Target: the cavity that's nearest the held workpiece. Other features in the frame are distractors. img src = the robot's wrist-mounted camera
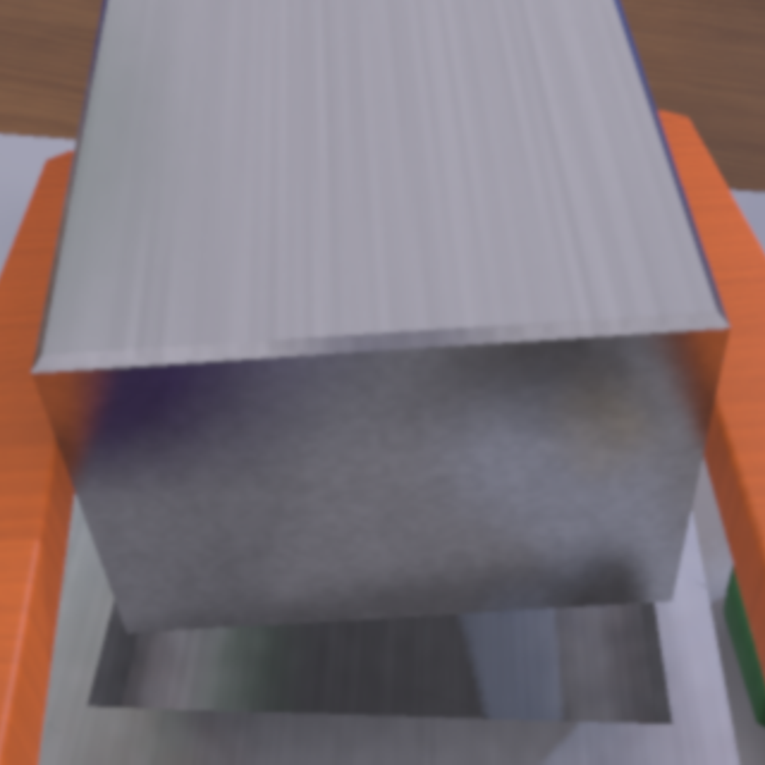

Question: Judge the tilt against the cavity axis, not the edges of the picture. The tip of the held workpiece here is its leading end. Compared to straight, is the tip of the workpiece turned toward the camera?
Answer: No

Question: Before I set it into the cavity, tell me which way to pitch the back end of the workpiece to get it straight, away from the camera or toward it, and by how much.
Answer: Away from the camera by 7°

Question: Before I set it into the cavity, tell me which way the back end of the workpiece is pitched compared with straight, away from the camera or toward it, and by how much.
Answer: Toward the camera by 7°

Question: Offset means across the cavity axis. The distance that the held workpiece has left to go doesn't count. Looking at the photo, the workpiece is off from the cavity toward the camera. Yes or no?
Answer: No

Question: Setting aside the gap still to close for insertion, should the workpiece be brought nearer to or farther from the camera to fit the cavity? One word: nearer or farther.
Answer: nearer

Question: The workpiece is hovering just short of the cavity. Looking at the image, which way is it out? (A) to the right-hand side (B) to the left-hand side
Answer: A

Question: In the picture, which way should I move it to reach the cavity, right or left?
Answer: left

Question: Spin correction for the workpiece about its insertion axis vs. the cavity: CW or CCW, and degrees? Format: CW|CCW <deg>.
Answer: CW 6
